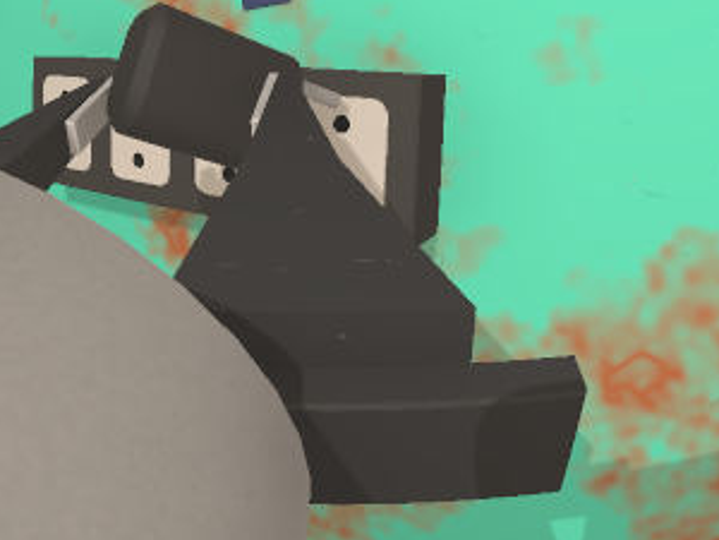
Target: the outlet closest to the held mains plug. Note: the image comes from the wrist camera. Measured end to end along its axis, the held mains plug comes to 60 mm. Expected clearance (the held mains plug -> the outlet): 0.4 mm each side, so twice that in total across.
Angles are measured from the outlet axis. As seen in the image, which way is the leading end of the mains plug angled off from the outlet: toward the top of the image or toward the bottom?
bottom
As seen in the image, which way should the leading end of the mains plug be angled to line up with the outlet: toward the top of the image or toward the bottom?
top
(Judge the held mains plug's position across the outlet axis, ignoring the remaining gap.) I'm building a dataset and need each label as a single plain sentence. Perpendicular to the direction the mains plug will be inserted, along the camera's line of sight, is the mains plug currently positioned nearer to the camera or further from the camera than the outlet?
It is positioned nearer to the camera.
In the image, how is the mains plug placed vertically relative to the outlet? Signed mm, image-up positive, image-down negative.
+6.8 mm
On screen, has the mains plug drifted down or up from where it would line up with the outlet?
Up
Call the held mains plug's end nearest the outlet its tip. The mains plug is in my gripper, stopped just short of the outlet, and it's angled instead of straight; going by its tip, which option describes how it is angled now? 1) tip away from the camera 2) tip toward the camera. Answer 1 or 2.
2
